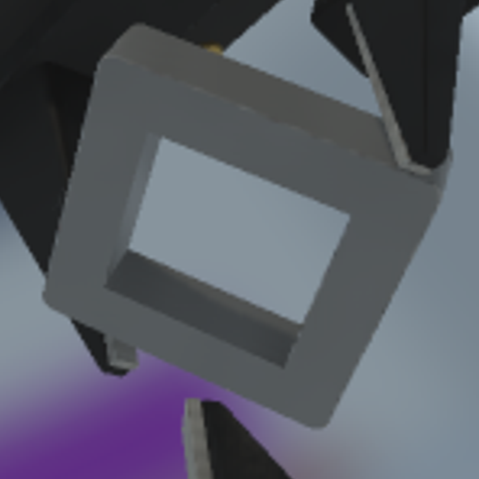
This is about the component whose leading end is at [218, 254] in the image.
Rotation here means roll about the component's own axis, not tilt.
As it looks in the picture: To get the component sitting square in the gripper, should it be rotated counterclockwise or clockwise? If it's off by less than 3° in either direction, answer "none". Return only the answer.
clockwise

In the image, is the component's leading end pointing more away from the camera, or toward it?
toward

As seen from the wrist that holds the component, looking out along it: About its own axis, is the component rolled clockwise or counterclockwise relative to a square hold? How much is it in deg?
27° clockwise

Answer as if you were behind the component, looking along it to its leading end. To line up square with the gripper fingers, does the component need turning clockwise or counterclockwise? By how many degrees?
27° counterclockwise
